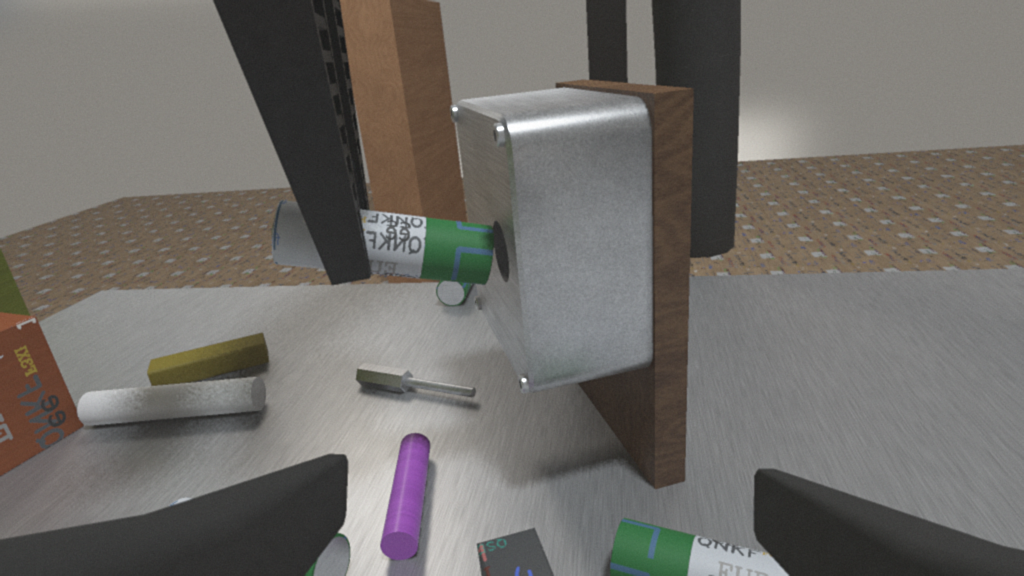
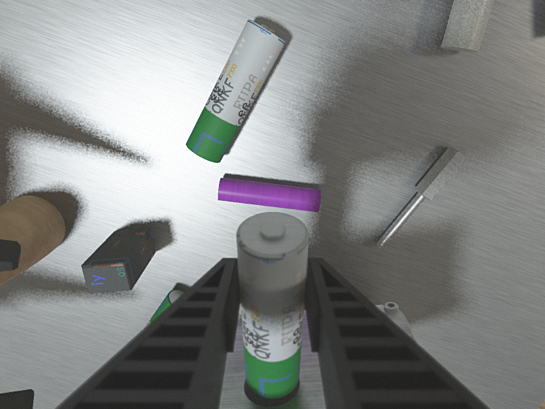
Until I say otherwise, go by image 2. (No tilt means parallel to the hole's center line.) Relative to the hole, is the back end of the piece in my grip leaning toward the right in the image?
Yes

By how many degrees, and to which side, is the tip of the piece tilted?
4° to the left

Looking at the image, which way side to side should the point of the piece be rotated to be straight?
Right

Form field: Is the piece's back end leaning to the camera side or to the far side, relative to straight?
The back end leans 16° to the camera side.

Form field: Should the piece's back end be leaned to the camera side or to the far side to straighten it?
The back end should be leaned 16° to the far side.

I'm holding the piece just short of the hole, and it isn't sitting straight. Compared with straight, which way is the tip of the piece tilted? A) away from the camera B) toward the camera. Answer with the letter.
A

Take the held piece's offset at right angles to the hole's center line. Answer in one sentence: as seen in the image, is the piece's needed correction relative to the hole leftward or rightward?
Its needed correction is leftward.

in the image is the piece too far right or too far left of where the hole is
too far right

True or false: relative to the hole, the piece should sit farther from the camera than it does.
False
